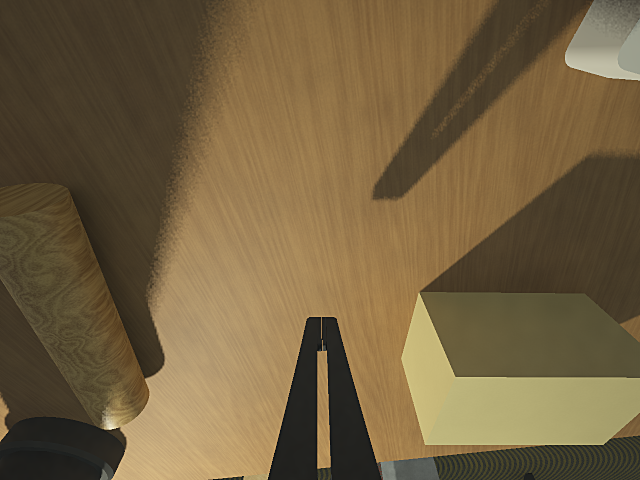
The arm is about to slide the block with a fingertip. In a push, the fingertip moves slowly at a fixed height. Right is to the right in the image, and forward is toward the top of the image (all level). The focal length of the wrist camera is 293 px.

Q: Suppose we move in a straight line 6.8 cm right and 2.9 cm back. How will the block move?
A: It slides along with almost no turn.

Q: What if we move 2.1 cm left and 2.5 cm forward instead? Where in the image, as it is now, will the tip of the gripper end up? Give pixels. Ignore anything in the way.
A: (269, 275)

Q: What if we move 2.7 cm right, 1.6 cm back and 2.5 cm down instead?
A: (370, 305)

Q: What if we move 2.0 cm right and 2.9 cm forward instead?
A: (372, 268)
